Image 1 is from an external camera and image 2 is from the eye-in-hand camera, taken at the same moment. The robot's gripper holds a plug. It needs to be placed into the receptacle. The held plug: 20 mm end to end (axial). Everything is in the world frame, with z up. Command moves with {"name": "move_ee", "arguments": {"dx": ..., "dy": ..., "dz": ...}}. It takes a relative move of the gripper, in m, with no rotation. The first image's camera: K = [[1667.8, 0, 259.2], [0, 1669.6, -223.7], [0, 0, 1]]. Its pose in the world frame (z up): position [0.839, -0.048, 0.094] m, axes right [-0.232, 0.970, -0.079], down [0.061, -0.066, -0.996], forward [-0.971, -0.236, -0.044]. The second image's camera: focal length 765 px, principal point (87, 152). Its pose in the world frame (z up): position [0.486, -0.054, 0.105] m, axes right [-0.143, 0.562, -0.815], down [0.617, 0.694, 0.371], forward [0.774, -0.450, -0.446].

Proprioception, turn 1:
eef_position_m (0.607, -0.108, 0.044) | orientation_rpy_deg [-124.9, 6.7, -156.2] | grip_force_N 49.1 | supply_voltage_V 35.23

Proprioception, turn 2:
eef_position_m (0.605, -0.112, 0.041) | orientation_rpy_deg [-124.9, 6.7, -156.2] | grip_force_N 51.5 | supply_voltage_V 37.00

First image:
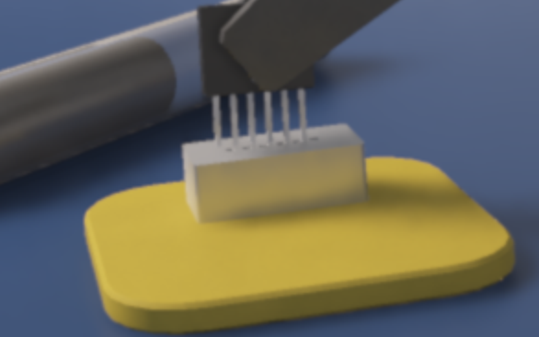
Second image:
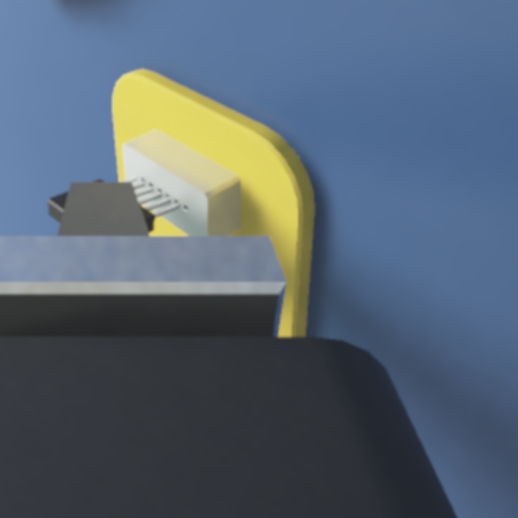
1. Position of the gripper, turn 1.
(0.607, -0.108, 0.044)
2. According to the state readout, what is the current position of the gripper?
(0.605, -0.112, 0.041)
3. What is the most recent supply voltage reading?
37.00 V
